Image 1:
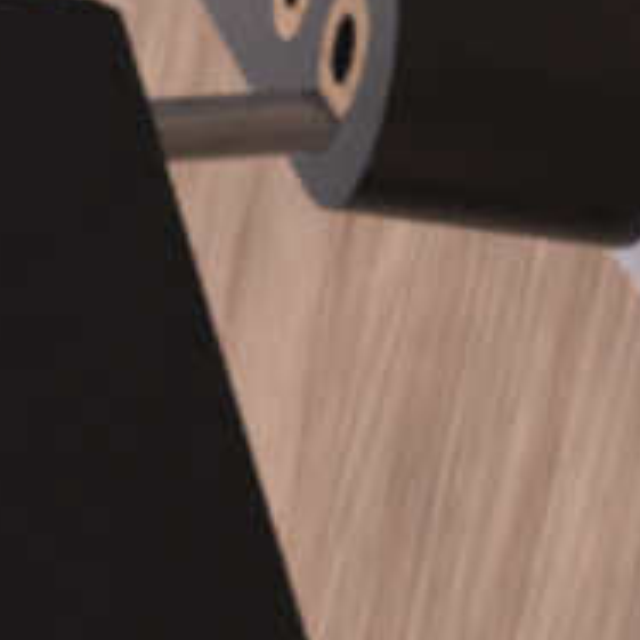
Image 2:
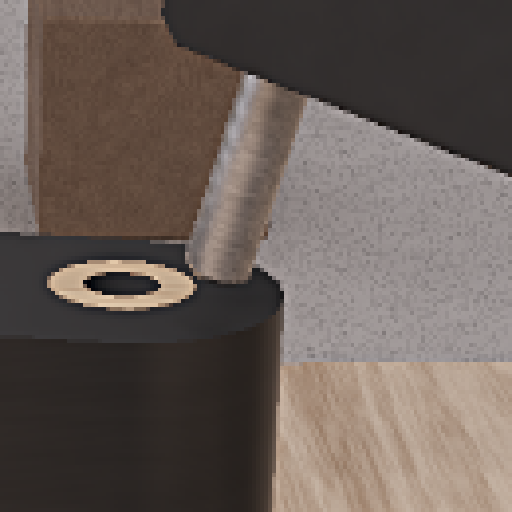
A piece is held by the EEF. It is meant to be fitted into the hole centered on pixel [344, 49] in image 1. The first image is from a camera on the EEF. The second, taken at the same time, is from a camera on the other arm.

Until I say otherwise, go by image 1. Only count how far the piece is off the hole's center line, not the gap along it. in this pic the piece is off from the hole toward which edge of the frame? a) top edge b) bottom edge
b
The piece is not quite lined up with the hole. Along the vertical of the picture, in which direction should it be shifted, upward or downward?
Upward
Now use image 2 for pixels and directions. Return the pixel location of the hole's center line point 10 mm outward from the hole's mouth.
[126, 123]
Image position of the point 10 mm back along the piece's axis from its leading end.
[264, 122]
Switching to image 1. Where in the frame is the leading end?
[325, 121]
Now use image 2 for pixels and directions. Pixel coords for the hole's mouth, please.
[121, 284]
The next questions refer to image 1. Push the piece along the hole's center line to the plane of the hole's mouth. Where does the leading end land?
[355, 125]
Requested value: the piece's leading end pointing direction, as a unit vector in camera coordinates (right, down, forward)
[0.93, -0.03, 0.35]
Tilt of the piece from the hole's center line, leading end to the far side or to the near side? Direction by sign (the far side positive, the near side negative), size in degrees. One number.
+12
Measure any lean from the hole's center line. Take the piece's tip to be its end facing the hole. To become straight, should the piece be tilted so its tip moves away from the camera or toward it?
It should be tilted so its tip moves toward the camera.
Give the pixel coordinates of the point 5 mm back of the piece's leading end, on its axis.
[252, 125]
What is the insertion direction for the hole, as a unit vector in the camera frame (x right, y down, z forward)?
[0.98, 0.14, 0.16]
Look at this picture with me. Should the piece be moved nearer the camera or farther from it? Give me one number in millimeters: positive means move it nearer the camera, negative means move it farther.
-4.4 mm
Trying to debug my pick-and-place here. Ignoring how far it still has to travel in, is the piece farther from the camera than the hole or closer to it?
Closer
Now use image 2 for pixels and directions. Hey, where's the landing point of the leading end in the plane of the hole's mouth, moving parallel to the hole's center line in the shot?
[213, 305]
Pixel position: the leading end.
[214, 274]
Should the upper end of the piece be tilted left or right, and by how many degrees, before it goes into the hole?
Left, 14 degrees
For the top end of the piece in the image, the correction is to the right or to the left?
left
